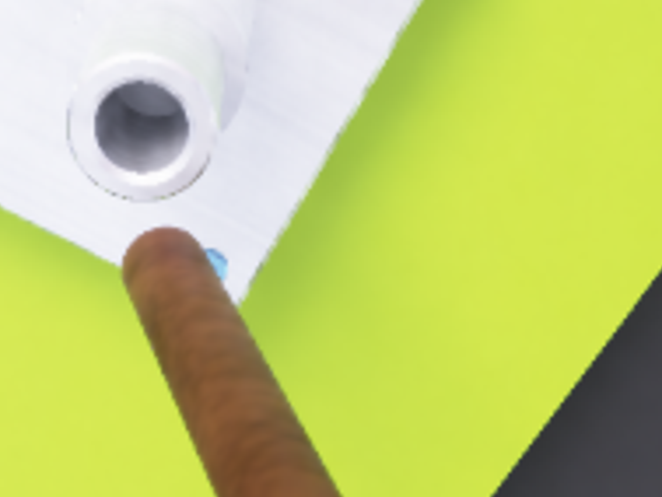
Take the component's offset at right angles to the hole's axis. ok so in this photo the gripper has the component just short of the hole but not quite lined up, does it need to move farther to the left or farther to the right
farther to the left
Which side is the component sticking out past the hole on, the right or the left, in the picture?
right
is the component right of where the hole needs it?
yes
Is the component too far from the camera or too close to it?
Too far from the camera, by 9.9 mm.
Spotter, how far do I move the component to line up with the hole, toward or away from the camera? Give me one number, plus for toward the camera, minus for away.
+9.9 mm
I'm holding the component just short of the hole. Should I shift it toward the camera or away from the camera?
I should shift it toward the camera.
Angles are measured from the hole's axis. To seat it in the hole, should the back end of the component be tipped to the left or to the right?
left
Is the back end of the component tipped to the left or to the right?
right
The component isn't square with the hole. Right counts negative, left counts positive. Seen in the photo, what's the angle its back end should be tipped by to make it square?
15°
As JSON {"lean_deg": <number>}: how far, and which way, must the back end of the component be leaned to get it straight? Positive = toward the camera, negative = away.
{"lean_deg": -4}
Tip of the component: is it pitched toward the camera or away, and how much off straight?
Away, 4°
